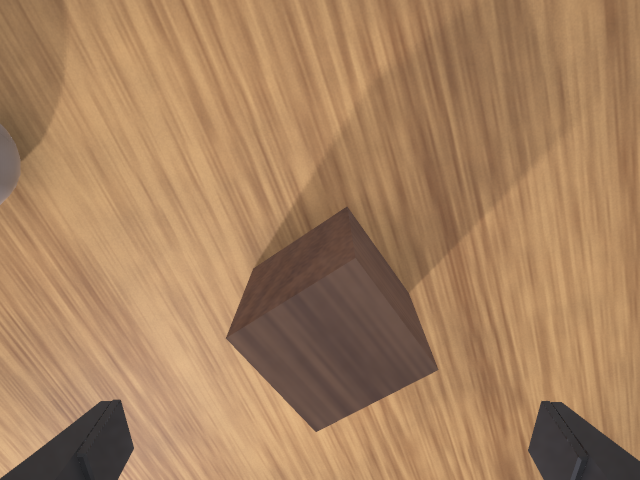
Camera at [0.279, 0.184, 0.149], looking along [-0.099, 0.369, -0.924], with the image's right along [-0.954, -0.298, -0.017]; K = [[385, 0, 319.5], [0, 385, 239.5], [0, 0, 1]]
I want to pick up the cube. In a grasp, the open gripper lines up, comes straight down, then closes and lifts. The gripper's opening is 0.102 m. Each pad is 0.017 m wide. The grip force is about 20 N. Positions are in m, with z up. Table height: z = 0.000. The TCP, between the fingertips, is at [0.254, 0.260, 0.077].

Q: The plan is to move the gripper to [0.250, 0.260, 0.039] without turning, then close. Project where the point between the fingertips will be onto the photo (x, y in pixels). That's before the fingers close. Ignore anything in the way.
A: [340, 336]

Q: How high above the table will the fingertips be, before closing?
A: 0.039 m

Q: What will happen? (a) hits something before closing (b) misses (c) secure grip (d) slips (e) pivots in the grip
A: c
